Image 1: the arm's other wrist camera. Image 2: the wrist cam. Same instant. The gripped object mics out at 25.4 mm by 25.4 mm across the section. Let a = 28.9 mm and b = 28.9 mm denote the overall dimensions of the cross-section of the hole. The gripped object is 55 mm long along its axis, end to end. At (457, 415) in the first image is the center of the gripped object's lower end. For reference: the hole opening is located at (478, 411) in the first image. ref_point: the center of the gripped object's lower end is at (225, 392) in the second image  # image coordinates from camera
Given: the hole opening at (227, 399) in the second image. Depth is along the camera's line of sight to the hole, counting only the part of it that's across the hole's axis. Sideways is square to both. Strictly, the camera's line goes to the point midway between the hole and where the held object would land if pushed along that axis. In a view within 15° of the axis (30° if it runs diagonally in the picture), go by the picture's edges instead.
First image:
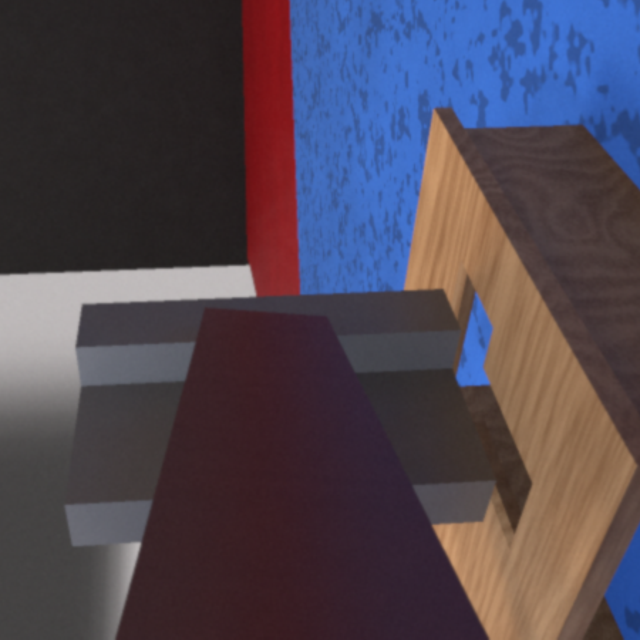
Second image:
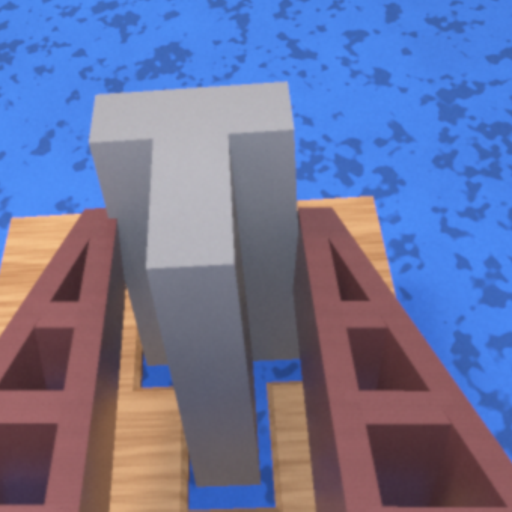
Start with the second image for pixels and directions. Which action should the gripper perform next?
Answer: It's lined up and straight, so guide it straight in.
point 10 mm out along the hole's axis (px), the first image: (411, 415)
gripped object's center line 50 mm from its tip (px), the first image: (112, 433)
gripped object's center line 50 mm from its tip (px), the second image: (194, 191)
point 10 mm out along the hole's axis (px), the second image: (222, 367)
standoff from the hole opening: 3.3 mm
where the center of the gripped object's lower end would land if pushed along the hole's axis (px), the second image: (227, 402)
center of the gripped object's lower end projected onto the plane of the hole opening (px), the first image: (479, 414)

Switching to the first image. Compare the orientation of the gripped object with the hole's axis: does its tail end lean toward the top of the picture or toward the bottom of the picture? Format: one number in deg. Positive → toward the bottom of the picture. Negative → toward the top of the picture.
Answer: 0

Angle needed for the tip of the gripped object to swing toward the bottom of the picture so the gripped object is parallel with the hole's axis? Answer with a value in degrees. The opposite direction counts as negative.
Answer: 0
